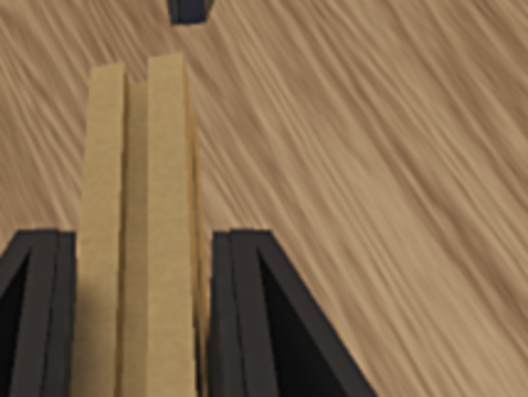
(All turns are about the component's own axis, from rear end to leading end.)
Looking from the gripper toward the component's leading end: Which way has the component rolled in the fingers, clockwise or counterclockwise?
Counterclockwise

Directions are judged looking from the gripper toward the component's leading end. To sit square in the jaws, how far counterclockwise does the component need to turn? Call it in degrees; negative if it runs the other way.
-12
